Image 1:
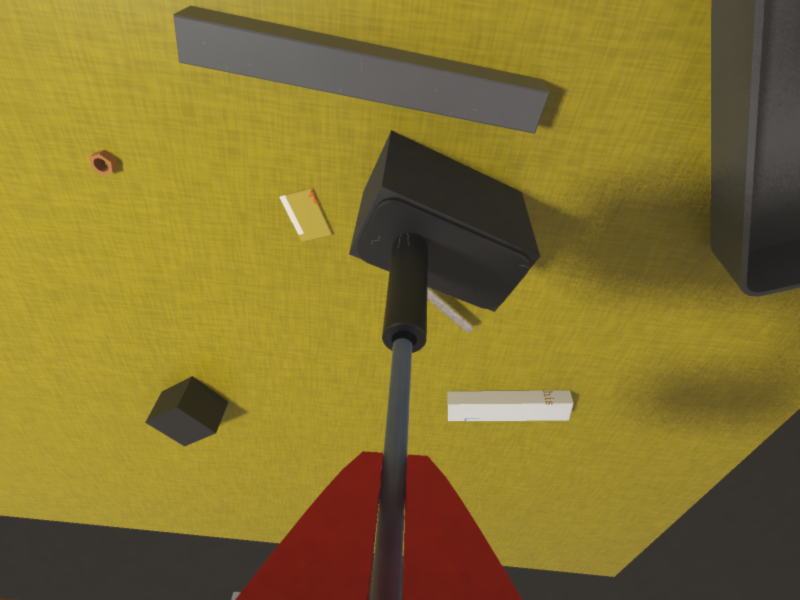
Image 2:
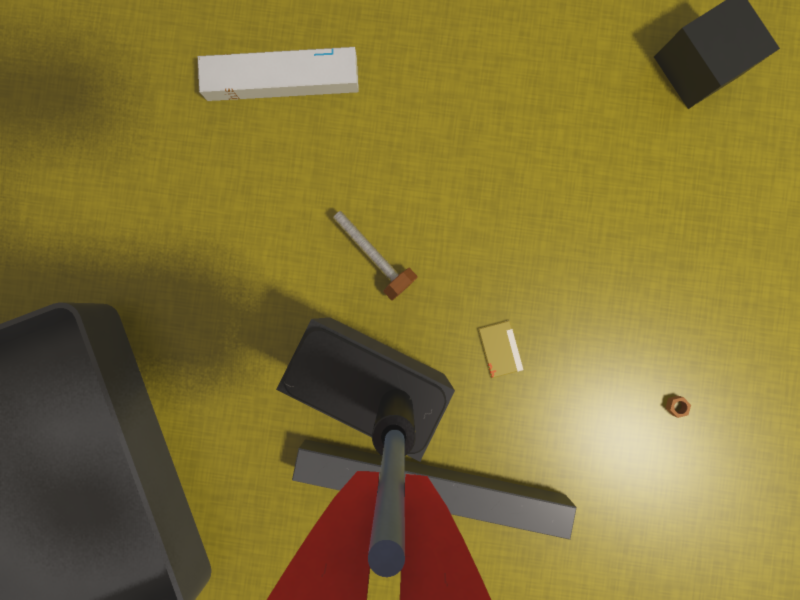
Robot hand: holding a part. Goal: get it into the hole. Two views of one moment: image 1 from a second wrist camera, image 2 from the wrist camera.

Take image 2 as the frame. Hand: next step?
It's lined up and straight, so guide it straight in.
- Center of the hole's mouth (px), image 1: (404, 339)
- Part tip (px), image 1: (402, 345)
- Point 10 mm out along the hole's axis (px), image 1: (402, 364)
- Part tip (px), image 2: (394, 439)
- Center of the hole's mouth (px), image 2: (393, 437)
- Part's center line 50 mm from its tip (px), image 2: (390, 506)
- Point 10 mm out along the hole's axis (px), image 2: (392, 446)
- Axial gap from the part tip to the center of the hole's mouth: 2.4 mm
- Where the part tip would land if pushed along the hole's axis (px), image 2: (394, 437)
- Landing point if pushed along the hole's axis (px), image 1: (403, 339)
